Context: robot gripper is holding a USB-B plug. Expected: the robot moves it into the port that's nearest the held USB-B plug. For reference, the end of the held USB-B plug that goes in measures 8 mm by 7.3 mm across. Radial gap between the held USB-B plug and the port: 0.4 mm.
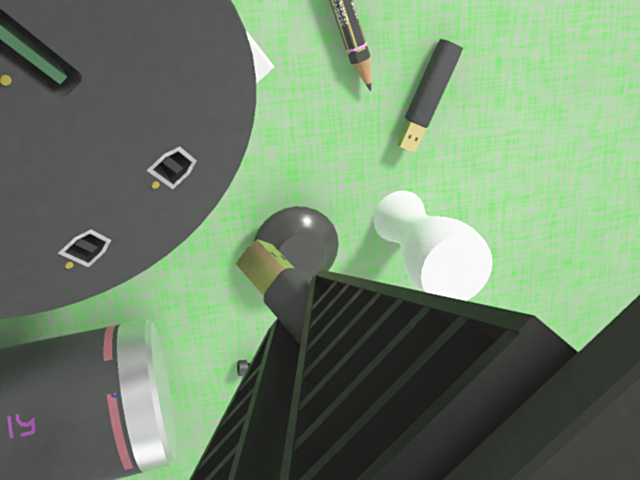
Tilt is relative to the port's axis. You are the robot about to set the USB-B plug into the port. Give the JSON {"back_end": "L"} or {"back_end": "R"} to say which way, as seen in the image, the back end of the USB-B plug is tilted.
{"back_end": "R"}
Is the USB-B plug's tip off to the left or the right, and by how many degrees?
The left, 5.3°
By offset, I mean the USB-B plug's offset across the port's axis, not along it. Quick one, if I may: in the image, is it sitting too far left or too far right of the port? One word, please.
right
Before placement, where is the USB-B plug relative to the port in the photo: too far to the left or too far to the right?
It's too far to the right.
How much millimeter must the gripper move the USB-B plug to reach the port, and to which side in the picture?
4.0 mm to the left
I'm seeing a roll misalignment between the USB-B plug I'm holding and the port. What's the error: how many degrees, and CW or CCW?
11.4° CCW
